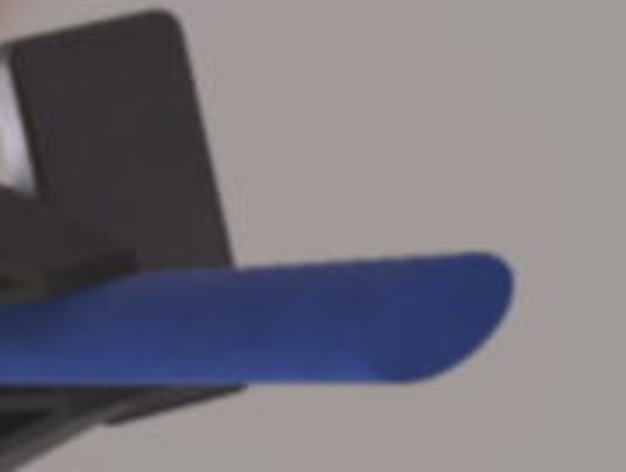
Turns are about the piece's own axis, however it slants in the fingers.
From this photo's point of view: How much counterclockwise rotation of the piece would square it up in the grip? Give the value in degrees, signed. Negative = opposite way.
-9
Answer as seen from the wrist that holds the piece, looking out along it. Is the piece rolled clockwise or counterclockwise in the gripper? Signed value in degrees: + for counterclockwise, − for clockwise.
-9
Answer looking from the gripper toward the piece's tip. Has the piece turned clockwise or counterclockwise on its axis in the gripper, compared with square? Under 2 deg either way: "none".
Clockwise
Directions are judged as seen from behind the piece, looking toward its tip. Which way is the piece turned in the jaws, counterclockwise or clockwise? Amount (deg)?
Clockwise, 9 deg
